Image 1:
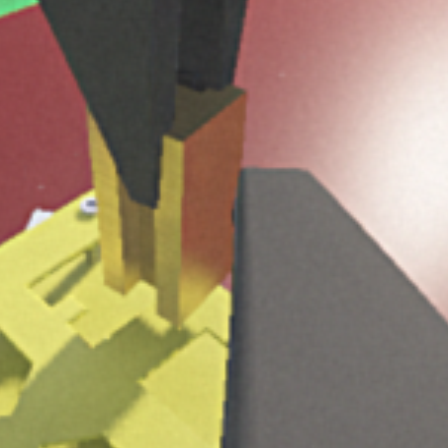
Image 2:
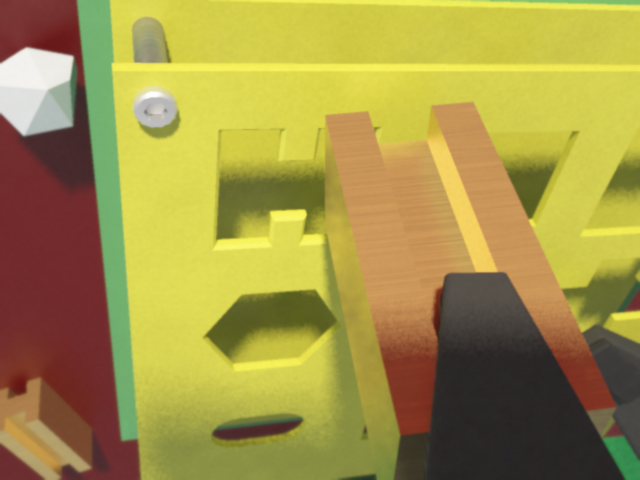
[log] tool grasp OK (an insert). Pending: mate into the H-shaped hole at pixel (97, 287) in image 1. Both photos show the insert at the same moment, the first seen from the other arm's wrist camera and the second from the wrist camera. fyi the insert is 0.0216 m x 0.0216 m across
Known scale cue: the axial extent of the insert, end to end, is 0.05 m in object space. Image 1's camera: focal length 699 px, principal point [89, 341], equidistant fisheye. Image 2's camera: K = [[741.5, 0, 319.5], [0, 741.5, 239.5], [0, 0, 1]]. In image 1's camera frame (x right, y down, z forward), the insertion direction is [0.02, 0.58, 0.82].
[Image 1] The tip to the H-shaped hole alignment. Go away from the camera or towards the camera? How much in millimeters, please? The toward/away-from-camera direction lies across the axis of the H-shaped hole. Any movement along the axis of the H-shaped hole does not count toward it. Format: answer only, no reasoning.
away, 1.8 mm
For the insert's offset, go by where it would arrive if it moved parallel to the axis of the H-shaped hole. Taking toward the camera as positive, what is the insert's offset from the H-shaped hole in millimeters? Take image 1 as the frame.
1.8 mm
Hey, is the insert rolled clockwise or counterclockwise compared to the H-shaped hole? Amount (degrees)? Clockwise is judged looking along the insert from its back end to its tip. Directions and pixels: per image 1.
counterclockwise, 8°
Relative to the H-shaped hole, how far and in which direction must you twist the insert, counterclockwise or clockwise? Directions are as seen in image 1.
Twist it 8° clockwise.
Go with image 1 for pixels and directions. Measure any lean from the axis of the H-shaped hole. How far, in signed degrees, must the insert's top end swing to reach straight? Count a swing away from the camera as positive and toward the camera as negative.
-2°
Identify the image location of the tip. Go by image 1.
[168, 278]
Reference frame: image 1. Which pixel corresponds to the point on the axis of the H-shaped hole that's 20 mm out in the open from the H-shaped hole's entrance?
[96, 230]
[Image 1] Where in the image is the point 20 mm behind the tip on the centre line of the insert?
[168, 215]
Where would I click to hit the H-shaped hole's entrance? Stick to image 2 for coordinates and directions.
[293, 191]
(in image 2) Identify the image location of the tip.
[394, 165]
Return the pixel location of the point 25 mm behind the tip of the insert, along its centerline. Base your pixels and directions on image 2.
[434, 290]
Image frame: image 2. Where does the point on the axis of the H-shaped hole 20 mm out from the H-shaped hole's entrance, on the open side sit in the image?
[318, 281]
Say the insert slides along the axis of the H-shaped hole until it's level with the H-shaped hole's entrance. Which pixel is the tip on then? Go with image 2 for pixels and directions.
[382, 137]
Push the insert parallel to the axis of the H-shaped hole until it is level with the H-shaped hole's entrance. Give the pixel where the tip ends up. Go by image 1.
[166, 296]
